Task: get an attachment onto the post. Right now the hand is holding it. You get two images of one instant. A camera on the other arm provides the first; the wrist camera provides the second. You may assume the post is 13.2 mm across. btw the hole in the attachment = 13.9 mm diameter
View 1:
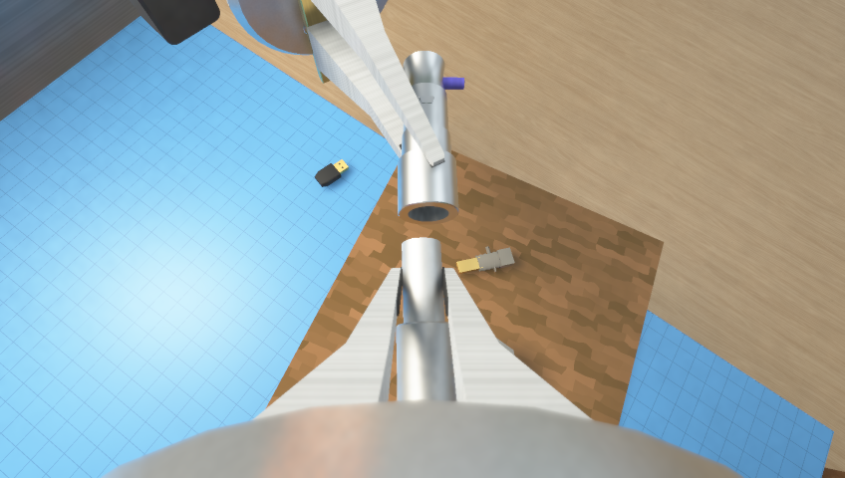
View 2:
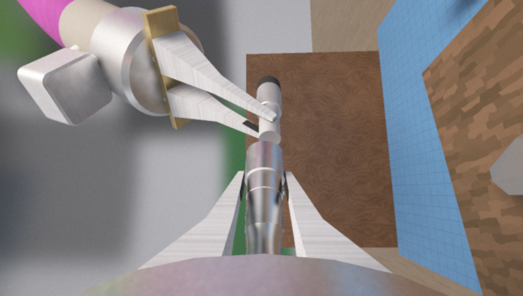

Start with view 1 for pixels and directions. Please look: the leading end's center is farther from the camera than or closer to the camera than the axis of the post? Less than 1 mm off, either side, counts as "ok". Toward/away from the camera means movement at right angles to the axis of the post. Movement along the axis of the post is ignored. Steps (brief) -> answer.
View 1: leading end at (428, 214), post at (421, 243)
View 2: leading end at (264, 153), post at (269, 139)
Let g be the gap along the axis, d the offset away from view 1's camera, and s the offset to the right in view 1
s ≈ 2.9 mm
In view 1 it looks 10.0 mm out along the axis: 0.95 g - 0.31 d = 10.0
In view 2 it looks -3.1 mm across the axis (right is positive): 0.99 d - 0.11 s = -3.1
Solving: g = 9.6 mm, d = -2.8 mm
Final answer: closer
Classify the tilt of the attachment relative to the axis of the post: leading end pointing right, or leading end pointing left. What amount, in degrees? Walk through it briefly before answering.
Leading end at (428, 214)
50 mm back along its center line: (424, 92)
If it were straight, that would be at (422, 92)
The difference has a component of 2.1 px right
At about 2.64 px/mm, that's 2.1 / 2.64 = 0.8 mm
Its back end leans asin(0.8 / 50) = 1° that way, so its leading end points left
Final answer: left, 1°
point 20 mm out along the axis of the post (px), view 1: (419, 190)
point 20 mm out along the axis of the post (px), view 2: (270, 163)
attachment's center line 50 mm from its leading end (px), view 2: (264, 237)
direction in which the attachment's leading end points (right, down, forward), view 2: [0.01, -0.70, 0.72]
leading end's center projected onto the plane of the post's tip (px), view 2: (264, 142)
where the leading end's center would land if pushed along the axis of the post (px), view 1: (429, 241)
